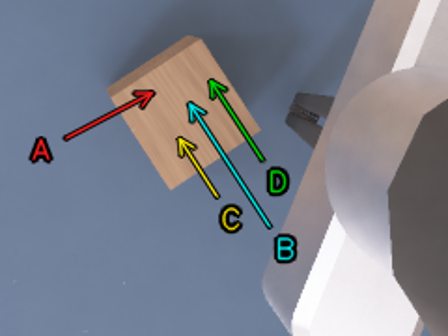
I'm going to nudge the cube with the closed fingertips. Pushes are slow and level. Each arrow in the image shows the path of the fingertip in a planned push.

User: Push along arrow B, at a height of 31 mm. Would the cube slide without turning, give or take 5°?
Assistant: No
